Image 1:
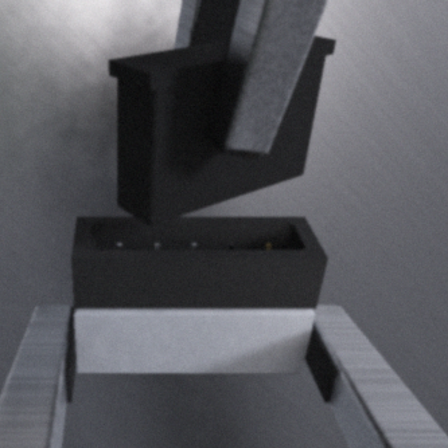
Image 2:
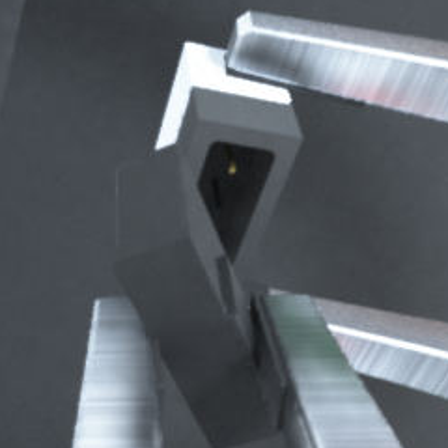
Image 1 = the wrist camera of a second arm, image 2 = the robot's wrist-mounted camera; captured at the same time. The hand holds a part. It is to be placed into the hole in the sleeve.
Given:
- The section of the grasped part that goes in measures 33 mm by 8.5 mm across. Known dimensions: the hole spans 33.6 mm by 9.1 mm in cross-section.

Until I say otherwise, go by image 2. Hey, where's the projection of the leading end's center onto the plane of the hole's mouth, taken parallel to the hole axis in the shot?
(186, 223)
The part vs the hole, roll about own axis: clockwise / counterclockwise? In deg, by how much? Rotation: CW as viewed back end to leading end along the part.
35 degrees counterclockwise
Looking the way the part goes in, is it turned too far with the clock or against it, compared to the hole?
Against it
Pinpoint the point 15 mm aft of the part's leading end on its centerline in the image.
(199, 324)
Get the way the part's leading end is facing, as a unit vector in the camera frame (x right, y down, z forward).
[0.00, -0.69, 0.73]
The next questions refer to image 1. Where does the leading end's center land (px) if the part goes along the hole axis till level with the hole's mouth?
(211, 224)
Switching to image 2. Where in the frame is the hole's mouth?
(208, 246)
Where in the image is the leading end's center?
(190, 250)
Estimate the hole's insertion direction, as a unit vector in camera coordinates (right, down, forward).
[0.00, -0.69, 0.73]
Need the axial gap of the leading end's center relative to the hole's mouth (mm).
6.0
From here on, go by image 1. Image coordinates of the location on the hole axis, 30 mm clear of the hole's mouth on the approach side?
(212, 30)
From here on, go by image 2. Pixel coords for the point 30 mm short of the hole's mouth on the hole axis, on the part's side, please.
(231, 400)
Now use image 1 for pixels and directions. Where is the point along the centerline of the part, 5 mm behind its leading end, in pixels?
(218, 159)
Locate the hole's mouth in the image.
(194, 236)
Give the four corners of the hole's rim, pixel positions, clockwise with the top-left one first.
(90, 223), (293, 223), (307, 250), (88, 250)
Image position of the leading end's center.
(215, 190)
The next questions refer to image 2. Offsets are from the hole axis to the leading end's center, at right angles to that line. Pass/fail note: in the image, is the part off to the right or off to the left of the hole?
Off to the left
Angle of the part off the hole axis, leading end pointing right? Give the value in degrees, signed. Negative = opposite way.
0
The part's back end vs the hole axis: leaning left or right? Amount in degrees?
0 degrees
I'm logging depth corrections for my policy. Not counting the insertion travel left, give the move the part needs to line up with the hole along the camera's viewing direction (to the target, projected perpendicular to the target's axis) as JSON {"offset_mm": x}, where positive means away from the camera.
{"offset_mm": 4.5}
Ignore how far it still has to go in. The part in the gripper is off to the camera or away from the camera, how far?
To the camera, 4.5 mm.
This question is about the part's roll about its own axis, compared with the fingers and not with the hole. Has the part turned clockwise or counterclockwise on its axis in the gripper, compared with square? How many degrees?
23 degrees counterclockwise
